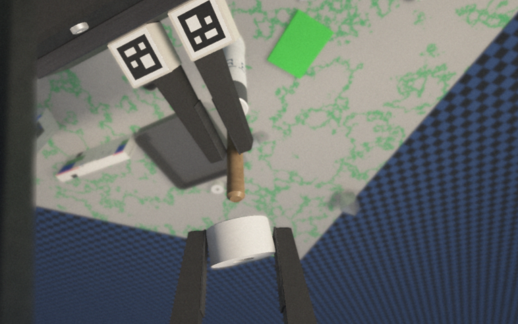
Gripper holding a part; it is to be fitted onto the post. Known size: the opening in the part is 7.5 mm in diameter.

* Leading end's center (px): [236, 224]
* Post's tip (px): [235, 199]
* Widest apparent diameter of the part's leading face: 63 px
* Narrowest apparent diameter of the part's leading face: 13 px
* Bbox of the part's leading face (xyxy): [205, 214, 267, 233]
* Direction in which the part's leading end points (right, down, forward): [-0.21, -0.88, 0.42]
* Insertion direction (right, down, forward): [-0.04, -0.74, 0.67]
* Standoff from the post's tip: 9.9 mm
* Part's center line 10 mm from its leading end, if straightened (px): [237, 251]

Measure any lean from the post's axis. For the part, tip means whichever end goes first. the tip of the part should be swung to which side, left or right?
right

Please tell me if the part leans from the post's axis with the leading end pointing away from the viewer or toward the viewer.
Toward

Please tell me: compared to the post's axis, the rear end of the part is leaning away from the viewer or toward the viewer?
Away
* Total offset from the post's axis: 1.5 mm
